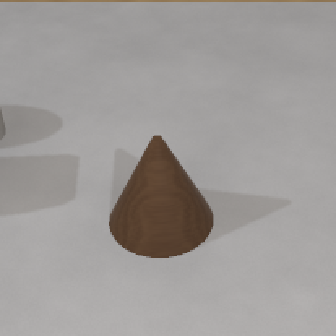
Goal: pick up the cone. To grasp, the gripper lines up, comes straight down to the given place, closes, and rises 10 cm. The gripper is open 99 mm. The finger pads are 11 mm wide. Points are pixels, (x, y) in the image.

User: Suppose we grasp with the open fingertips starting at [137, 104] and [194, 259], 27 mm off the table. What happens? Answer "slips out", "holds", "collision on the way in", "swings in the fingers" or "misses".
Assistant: holds
